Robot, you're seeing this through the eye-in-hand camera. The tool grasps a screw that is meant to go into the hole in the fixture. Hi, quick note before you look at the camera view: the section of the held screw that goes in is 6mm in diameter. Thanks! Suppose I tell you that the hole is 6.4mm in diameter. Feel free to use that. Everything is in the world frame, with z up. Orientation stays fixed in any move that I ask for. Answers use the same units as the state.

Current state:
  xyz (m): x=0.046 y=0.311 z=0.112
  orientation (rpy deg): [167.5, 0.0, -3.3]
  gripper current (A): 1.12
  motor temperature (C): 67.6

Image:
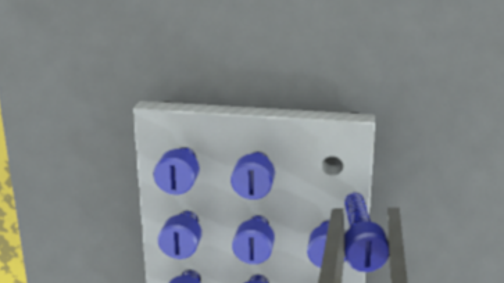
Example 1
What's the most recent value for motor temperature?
67.6 C
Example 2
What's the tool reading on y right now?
0.311
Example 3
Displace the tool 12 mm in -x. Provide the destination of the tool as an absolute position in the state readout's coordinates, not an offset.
x=0.034 y=0.311 z=0.112
